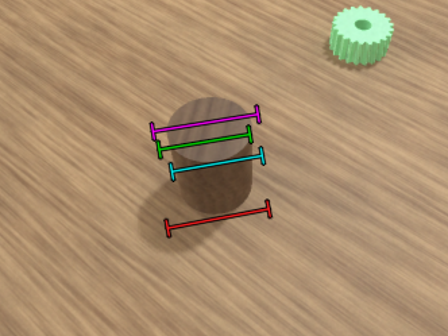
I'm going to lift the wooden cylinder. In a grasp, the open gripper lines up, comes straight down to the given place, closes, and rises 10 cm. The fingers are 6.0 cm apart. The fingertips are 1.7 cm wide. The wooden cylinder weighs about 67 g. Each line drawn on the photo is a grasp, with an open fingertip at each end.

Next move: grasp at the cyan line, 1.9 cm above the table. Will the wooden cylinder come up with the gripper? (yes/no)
yes
